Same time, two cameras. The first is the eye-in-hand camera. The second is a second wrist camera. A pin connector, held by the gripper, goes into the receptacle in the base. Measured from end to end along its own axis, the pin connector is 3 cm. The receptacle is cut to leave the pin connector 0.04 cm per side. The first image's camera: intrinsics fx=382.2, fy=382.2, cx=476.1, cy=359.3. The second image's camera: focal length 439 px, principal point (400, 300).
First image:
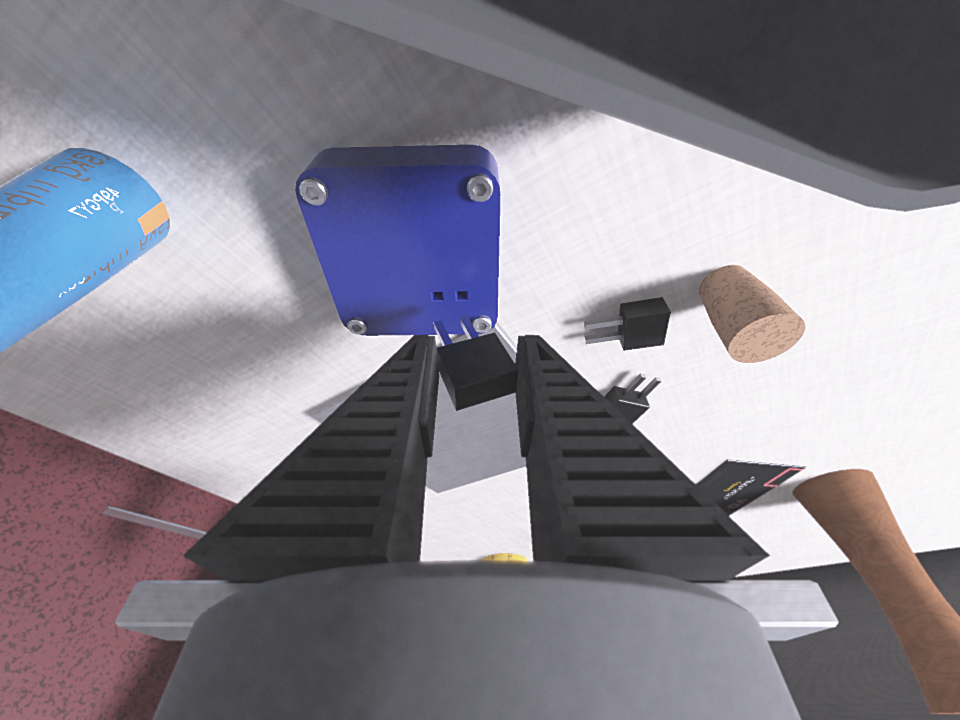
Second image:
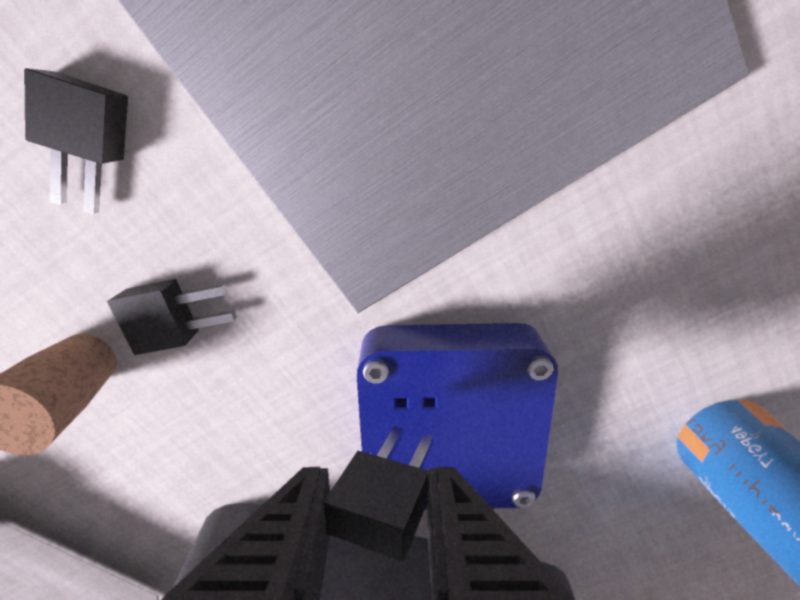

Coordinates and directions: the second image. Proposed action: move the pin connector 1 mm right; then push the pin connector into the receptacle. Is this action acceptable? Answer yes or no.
No. Tilt the pin connector's tail end 21° right, pivoting on its leading end. Then make that move, and guide it straight in.
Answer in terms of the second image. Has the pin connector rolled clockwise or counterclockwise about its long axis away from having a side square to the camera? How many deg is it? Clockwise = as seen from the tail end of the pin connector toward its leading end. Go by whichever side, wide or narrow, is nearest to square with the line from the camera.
Counterclockwise, 21°
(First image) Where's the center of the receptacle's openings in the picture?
(449, 296)
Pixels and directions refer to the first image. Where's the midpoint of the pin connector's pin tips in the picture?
(450, 321)
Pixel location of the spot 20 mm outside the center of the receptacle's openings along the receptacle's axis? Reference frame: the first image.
(446, 338)
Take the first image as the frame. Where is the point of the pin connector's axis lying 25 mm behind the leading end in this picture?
(480, 378)
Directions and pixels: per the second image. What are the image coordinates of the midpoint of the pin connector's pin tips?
(413, 434)
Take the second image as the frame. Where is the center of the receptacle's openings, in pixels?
(415, 403)
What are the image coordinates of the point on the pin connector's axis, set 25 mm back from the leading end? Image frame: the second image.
(372, 513)
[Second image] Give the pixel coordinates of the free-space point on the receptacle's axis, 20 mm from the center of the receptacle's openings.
(418, 455)
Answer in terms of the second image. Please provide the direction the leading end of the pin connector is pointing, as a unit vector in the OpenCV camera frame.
[0.36, -0.38, 0.85]
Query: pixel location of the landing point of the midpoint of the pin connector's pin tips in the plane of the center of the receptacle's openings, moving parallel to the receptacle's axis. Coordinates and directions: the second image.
(412, 403)
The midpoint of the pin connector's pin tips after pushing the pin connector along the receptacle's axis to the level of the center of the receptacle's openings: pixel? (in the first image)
(452, 296)
